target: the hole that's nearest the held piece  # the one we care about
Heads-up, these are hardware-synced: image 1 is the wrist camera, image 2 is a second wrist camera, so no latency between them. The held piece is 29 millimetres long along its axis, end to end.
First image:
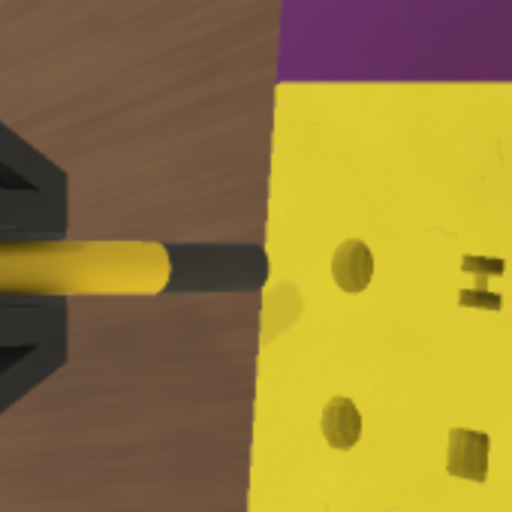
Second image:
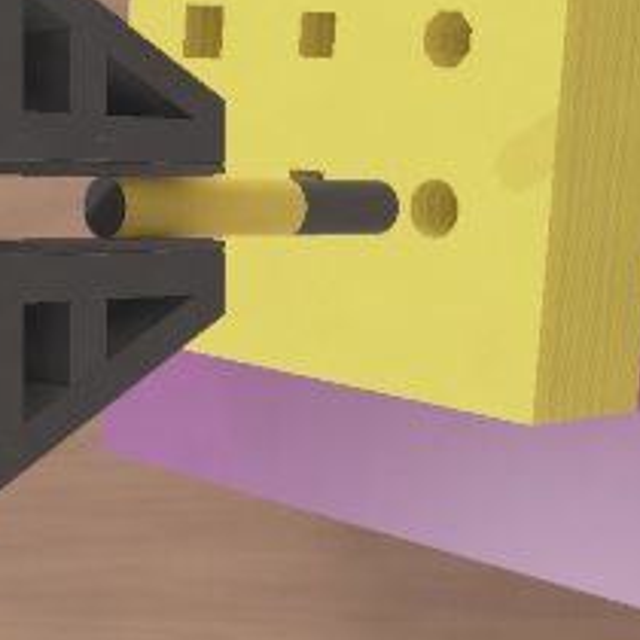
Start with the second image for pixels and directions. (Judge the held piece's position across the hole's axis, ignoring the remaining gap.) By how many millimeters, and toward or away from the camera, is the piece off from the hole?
2.0 mm toward the camera.
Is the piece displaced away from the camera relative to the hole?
No
